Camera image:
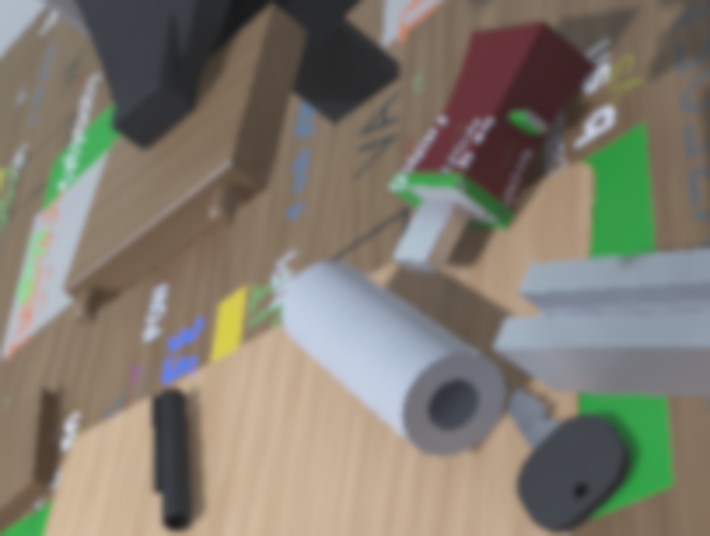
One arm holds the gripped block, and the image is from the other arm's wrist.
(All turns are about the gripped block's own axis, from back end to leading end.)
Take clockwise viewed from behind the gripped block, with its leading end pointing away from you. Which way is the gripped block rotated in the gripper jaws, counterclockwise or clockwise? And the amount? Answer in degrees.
2.3 deg clockwise
